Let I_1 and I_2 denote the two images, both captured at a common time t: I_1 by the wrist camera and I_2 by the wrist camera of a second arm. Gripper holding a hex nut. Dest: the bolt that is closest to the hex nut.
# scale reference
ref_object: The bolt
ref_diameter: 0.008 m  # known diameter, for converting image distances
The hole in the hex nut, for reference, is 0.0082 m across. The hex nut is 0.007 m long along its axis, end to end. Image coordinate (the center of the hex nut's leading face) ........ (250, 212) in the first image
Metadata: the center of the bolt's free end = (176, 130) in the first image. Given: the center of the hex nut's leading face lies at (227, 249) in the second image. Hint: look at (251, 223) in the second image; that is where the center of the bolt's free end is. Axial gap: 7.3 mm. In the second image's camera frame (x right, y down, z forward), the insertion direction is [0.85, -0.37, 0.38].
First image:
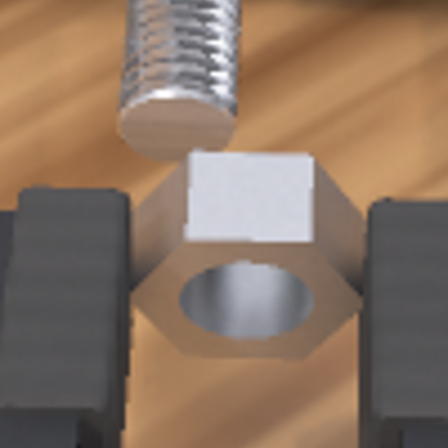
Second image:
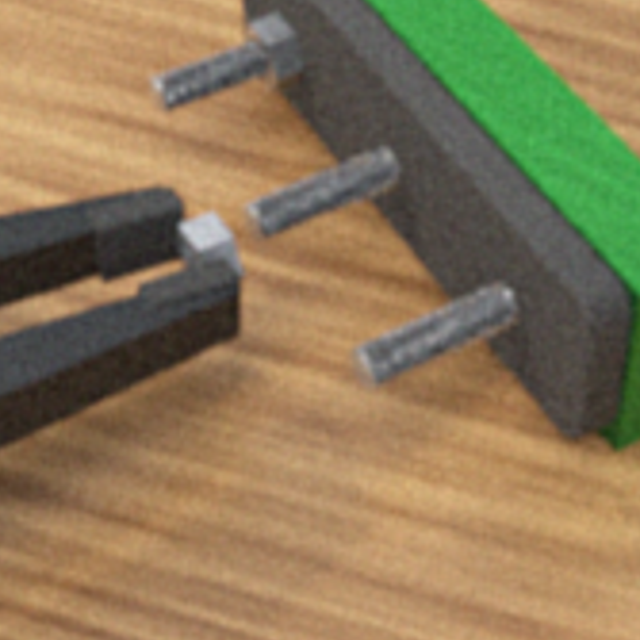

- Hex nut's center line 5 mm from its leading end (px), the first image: (247, 277)
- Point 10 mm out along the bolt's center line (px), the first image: (168, 255)
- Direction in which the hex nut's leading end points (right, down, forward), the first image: [-0.02, -0.76, 0.65]
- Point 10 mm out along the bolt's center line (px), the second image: (201, 243)
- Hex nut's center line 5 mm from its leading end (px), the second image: (201, 260)
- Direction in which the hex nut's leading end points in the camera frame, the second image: [0.85, -0.37, 0.38]
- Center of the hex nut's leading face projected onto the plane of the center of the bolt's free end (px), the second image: (264, 234)
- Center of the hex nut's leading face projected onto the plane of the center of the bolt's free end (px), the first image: (253, 121)
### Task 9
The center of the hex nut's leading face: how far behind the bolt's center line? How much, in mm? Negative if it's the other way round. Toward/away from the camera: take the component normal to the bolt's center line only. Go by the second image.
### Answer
-4.4
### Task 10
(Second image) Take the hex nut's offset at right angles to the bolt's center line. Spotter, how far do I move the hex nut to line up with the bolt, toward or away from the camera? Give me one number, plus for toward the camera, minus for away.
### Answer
-4.4 mm
